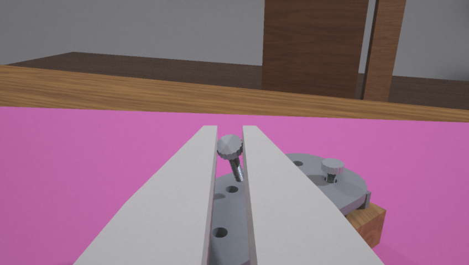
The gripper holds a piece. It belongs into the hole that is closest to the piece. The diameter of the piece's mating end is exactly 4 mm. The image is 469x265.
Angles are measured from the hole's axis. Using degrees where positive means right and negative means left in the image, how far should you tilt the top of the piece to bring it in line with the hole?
12°
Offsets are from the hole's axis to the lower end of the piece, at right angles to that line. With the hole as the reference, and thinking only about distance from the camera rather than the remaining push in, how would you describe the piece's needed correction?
Further from the camera
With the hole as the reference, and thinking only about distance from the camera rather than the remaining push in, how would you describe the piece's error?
Closer to the camera than the target
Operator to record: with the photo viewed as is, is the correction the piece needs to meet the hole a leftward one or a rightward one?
Leftward
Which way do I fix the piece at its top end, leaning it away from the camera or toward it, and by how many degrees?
Away from the camera, 25°
